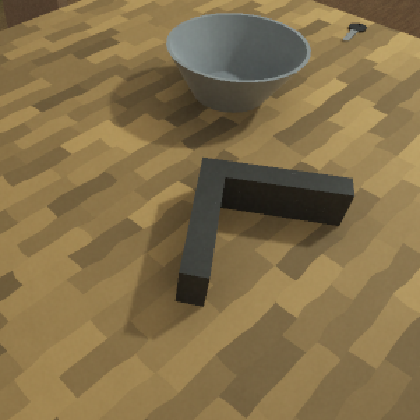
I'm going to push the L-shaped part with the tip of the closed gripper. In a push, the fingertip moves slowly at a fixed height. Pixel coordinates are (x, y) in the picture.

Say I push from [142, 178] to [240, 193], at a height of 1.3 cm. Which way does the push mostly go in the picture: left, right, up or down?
right

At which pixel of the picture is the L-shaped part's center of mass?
[239, 211]

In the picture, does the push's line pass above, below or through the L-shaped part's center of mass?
Above it

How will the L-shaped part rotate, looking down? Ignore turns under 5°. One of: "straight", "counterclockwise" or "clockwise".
clockwise
